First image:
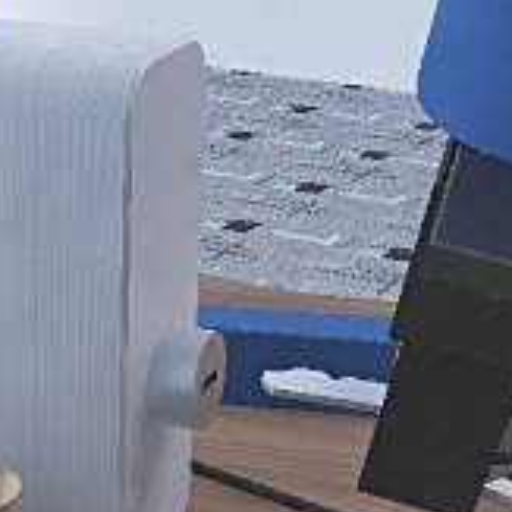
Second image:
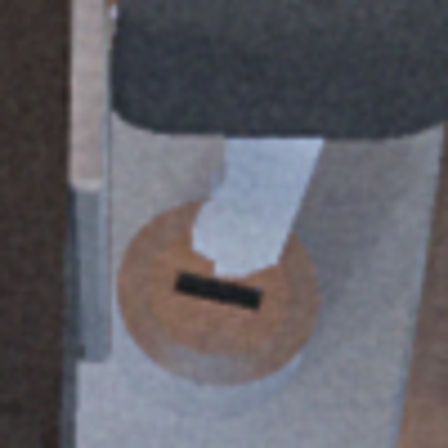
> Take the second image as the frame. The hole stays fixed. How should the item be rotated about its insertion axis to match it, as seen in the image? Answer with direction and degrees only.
clockwise 13 degrees

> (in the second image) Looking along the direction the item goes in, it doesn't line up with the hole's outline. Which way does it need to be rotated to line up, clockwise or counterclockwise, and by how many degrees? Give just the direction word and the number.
clockwise 13

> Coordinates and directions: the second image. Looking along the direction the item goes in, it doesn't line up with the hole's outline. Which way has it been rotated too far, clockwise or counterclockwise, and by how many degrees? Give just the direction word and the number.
counterclockwise 13

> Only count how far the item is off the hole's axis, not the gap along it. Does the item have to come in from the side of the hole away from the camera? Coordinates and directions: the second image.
No

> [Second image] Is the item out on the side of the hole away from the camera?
No

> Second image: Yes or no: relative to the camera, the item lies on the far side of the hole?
No
